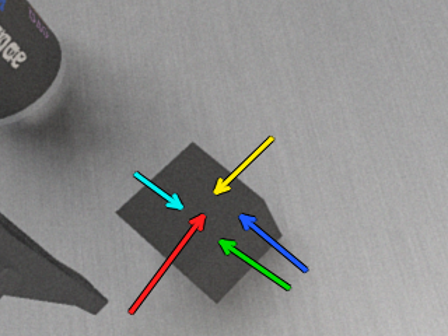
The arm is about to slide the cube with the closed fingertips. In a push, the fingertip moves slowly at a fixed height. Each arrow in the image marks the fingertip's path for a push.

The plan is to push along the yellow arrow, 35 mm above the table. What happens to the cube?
It slides along with almost no turn.
